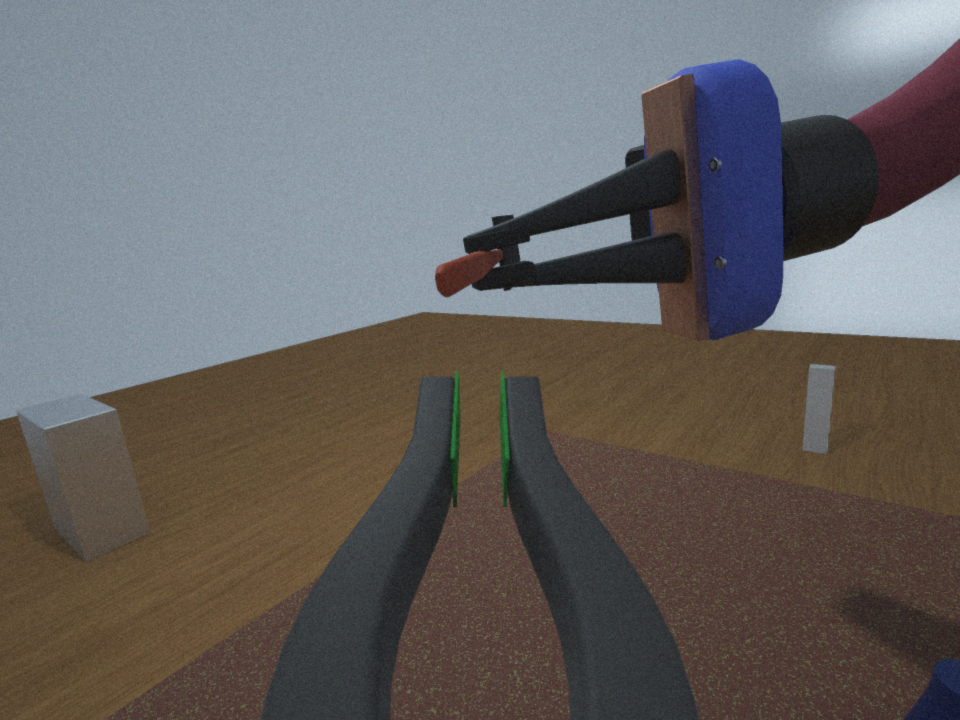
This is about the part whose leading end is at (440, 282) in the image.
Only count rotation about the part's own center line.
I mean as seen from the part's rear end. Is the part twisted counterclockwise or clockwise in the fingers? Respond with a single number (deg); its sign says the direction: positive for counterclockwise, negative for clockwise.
0
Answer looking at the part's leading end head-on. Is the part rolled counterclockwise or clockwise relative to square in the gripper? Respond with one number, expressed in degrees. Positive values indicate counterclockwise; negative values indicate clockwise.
0
